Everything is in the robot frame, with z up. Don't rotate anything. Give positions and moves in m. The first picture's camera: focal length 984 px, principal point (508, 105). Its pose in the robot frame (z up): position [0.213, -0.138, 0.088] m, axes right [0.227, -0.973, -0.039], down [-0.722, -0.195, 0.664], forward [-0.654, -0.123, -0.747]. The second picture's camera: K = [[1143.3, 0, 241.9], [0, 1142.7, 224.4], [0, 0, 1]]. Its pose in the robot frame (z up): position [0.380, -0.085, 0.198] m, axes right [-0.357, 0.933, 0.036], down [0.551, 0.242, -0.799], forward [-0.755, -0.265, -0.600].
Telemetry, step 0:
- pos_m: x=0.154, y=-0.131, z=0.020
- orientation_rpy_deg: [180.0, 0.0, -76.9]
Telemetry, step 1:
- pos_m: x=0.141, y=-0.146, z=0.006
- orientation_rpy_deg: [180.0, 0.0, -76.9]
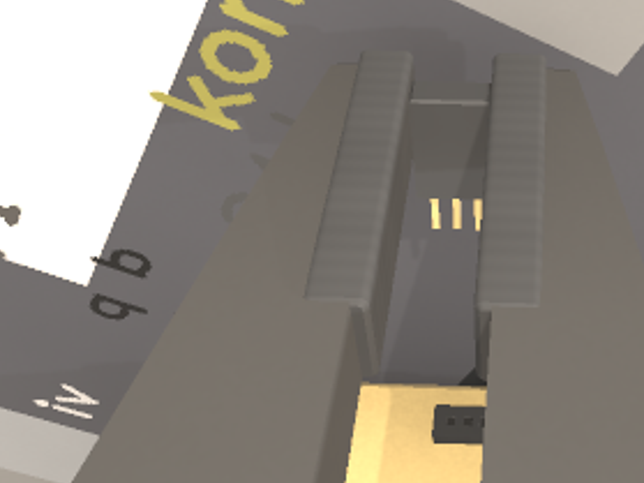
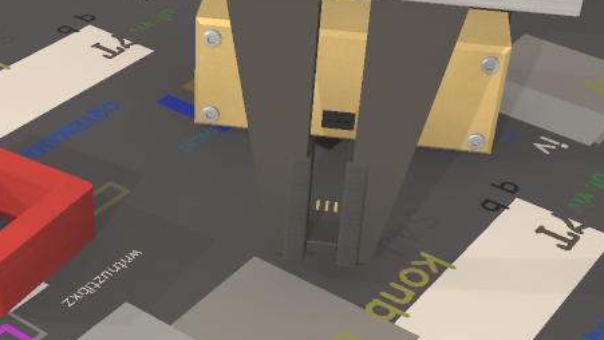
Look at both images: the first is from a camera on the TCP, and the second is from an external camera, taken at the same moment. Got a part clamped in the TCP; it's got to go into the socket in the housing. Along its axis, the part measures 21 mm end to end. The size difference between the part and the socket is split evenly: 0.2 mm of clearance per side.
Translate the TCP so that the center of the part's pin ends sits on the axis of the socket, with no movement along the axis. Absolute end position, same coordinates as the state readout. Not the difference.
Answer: x=0.141, y=-0.146, z=0.006

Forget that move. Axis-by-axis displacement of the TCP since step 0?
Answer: x=-0.013, y=-0.015, z=-0.014
